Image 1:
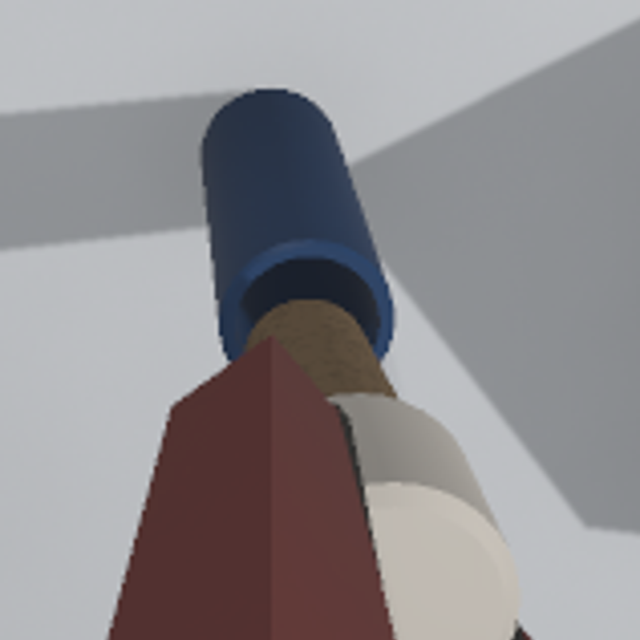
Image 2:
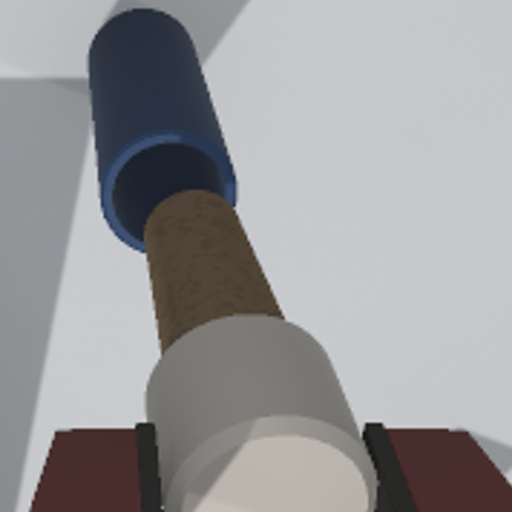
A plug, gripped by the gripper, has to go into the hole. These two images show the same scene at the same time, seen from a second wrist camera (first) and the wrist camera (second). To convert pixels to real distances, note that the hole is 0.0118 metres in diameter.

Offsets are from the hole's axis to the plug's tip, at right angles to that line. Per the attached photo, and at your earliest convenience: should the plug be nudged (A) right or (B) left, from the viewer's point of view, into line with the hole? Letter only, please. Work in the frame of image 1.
A

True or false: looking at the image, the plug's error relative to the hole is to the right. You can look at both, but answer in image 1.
False

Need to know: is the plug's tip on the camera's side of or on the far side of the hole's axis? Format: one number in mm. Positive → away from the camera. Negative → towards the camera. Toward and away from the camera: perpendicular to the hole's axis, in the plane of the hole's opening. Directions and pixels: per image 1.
-1

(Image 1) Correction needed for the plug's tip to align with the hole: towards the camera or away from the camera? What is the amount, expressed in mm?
1 mm away
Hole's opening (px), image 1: (307, 324)
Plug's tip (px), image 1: (306, 358)
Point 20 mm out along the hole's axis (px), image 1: (331, 433)
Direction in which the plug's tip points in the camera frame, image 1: [-0.03, -0.31, 0.95]
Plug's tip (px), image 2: (192, 233)
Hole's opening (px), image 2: (169, 195)
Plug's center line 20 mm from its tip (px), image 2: (224, 343)
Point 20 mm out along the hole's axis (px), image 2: (186, 282)
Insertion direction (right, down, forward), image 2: [-0.03, -0.45, 0.89]
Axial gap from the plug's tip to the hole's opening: 9 mm
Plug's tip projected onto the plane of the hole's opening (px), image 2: (183, 195)
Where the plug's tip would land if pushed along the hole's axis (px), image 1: (296, 311)
